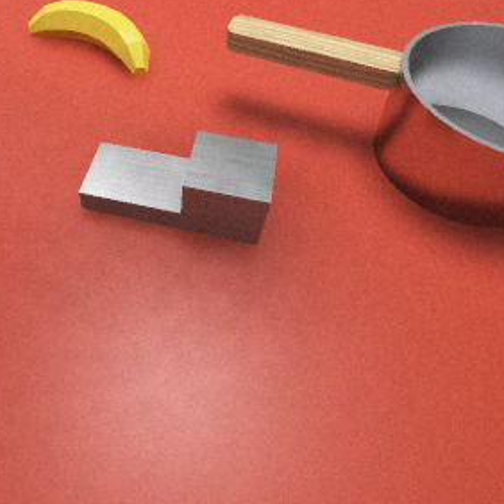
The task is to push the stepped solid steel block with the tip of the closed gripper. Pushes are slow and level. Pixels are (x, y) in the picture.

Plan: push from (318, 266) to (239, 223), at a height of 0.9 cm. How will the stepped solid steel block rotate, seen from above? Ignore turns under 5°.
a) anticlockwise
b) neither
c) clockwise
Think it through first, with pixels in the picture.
In the picture, it goes mostly left.
The center of mass is at (195, 186). Projected to the push's height, it's at (194, 194).
The push's line passes through the center of mass.
Pushing left, through the center of mass, slides it with almost no turn.
Answer: b
